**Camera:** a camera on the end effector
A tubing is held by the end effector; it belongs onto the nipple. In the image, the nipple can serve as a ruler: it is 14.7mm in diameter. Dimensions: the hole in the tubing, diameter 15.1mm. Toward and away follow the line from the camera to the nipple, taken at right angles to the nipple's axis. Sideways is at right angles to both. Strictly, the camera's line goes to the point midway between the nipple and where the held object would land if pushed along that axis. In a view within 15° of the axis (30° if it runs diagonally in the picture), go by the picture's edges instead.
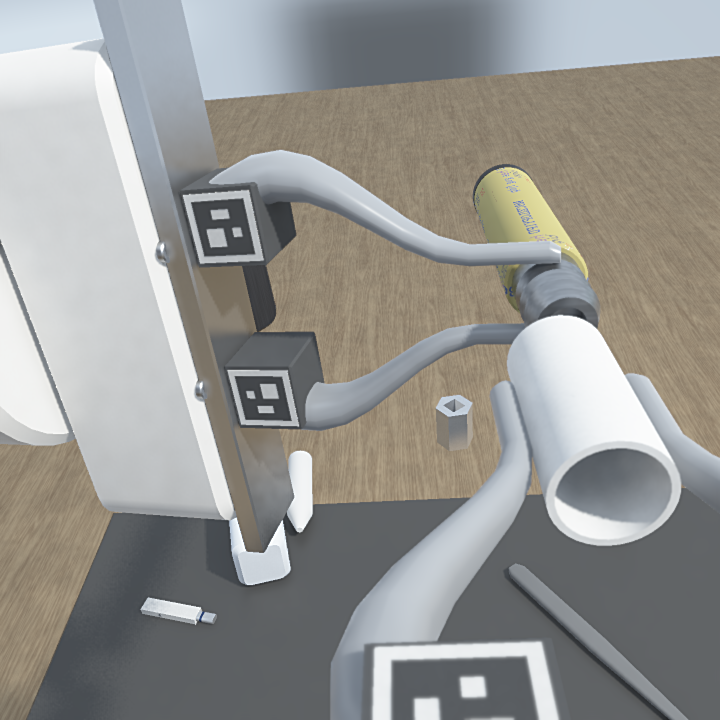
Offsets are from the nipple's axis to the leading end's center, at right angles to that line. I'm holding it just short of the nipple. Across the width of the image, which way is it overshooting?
To the left.
